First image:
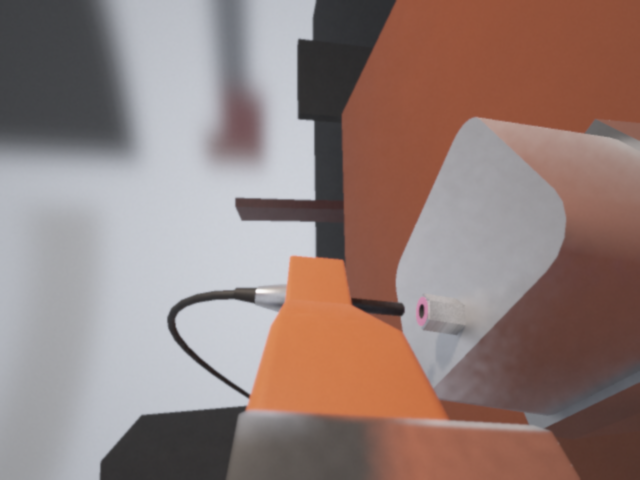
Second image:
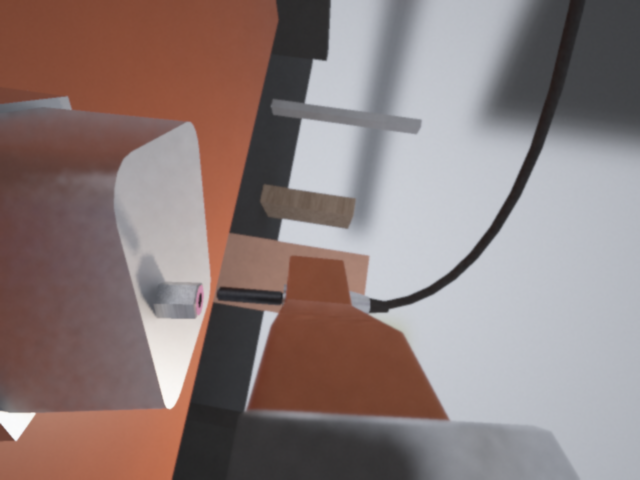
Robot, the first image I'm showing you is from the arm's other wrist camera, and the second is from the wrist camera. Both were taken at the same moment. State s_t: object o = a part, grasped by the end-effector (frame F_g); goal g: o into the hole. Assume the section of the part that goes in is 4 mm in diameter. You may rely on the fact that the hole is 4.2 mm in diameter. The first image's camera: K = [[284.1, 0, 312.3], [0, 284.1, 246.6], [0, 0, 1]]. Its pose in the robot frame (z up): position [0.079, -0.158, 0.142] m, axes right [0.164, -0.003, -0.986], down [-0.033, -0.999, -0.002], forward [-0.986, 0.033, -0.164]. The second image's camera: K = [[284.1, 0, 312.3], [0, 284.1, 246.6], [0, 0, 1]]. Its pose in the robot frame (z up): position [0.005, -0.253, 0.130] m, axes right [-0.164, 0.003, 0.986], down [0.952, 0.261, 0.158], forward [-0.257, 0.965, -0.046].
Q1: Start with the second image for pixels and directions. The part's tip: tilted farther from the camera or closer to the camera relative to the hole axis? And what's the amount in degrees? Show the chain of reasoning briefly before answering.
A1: Tip at [217, 293]
30 mm back along its center line: [324, 302]
If it were straight, that would be at [324, 295]
The difference has a component of 1.0 px closer to the camera
At about 0.66 px/mm, that's 1.0 / 0.66 = 1.5 mm
Its tail end leans asin(1.5 / 30) = 3° that way, so its tip points farther from the camera
Final answer: Farther, 3 deg

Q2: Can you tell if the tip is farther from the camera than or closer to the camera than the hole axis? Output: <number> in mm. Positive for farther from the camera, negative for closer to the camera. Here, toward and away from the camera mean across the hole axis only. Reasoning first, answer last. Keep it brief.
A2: The second image: tip at [217, 293], hole at [200, 300]
The first image: tip at [403, 309], hole at [421, 311]
Let g be the gap along the axis, d the offset away from the second image's camera, and s the offset downward in the second image
s ≈ -1.9 mm
In the second image it looks 4.4 mm out along the axis: 0.98 g + 0.22 d = 4.4
In the first image it looks 0.4 mm across the axis (down is positive): -1.0 d + 0.05 s = 0.4
Solving: g = 4.6 mm, d = -0.5 mm
Final answer: -0.5

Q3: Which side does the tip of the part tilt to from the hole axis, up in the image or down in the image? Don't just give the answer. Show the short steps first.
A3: Tip at [217, 293]
30 mm back along its center line: [324, 302]
If it were straight, that would be at [324, 295]
The difference has a component of 6.4 px down in the image
At about 3.52 px/mm, that's 6.4 / 3.52 = 1.8 mm
Its tail end leans asin(1.8 / 30) = 3° that way, so its tip points up in the image
Final answer: Up

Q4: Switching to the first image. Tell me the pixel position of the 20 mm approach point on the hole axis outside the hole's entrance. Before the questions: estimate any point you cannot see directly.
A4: [352, 300]

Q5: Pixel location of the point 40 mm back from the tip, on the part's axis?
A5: [265, 296]

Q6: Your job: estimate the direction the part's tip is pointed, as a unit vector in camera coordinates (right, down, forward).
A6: [0.99, 0.11, 0.07]

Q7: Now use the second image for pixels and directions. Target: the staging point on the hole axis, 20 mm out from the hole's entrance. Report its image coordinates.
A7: [273, 301]

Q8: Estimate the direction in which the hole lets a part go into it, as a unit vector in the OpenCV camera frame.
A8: [-0.99, -0.04, -0.14]

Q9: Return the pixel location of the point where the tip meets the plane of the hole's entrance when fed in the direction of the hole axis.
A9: [200, 293]

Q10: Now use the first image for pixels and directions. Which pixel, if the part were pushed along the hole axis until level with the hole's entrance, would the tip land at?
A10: [418, 312]

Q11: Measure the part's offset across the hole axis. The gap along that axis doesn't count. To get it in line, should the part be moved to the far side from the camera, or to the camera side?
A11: To the camera side, 2.0 mm.

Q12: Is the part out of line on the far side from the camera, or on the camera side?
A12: On the far side from the camera, 2.0 mm.
